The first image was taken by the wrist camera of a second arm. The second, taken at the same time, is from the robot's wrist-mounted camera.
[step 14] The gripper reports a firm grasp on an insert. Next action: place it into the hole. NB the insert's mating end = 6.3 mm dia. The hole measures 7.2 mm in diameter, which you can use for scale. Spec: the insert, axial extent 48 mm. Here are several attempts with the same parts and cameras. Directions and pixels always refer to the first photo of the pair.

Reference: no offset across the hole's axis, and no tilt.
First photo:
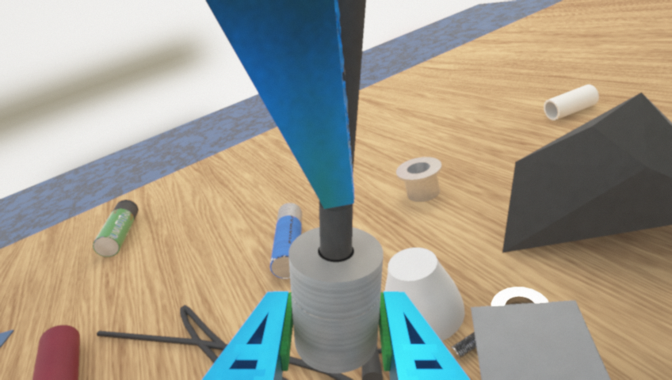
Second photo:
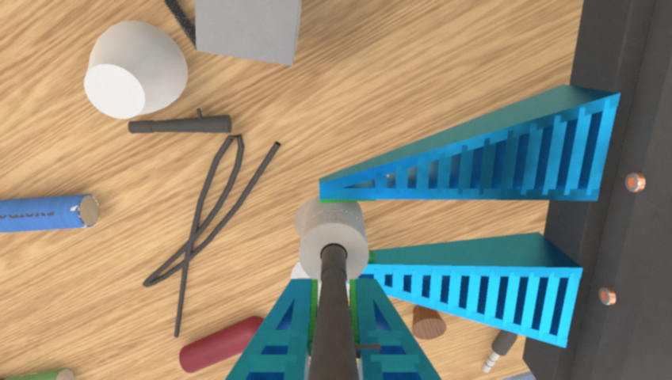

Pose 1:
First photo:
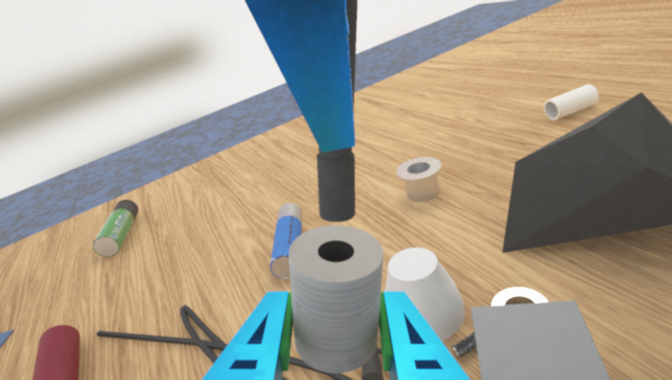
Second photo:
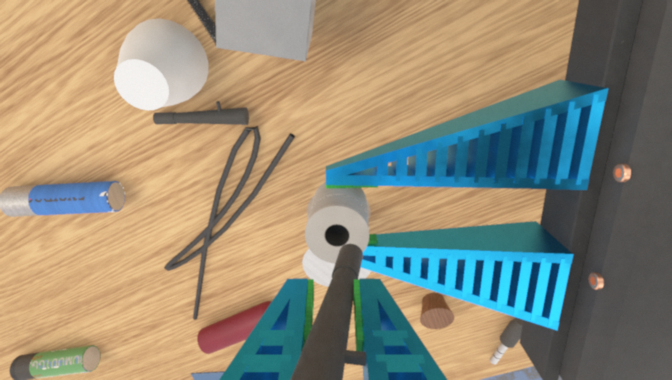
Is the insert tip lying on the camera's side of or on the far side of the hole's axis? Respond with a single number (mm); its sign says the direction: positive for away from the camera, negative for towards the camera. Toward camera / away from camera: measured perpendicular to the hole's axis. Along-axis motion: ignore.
-4.1

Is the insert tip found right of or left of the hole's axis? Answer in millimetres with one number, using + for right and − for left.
0.2

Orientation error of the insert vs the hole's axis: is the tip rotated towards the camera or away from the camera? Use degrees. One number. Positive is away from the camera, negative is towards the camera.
-7

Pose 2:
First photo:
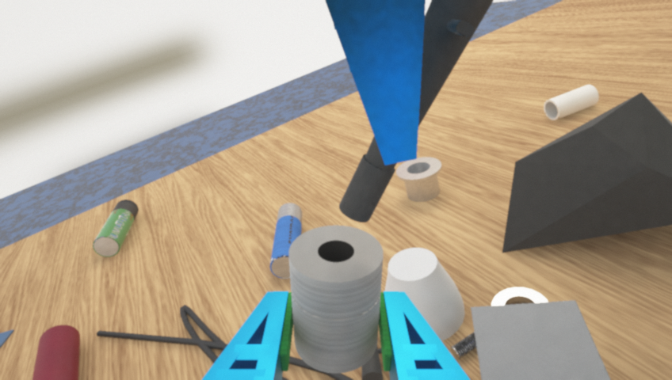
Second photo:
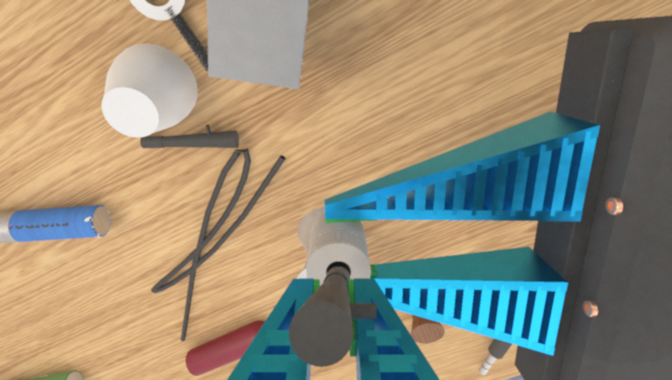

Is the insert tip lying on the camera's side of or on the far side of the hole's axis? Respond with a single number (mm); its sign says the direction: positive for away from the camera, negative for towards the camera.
0.2

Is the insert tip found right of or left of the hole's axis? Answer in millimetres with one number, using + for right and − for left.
3.3

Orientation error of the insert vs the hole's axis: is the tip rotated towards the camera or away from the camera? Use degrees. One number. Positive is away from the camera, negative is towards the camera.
-4
